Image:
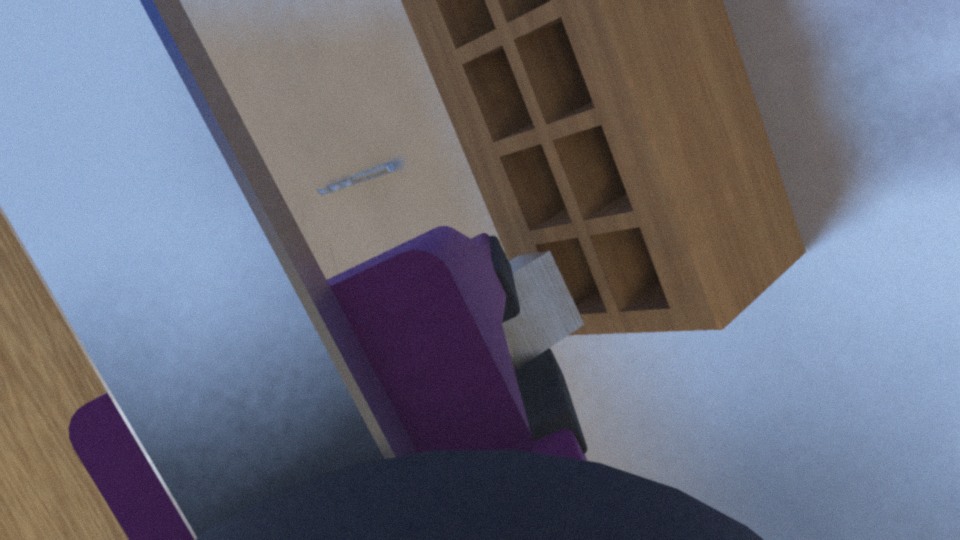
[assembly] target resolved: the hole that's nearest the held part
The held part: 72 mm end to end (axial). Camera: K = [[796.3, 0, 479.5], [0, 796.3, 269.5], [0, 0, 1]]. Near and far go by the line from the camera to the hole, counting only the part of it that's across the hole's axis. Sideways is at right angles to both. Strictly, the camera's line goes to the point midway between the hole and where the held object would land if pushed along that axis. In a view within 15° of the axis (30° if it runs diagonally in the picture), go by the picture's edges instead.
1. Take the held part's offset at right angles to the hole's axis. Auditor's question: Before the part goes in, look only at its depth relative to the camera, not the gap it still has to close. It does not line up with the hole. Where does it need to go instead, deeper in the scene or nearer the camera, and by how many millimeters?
Deeper in the scene, 4.6 mm
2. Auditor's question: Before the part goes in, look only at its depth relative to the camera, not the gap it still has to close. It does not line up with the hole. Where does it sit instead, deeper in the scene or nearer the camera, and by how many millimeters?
Nearer the camera, 4.6 mm
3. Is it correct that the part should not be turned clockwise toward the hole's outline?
No
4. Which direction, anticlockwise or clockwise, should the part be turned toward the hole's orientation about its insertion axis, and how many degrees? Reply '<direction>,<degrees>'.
clockwise,3
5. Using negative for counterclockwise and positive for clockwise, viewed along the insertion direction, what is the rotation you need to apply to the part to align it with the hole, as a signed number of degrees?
+3°
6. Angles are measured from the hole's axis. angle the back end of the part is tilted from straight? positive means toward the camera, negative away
-12°
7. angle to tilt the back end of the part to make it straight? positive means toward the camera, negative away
+12°
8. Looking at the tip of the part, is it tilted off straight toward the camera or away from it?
Toward
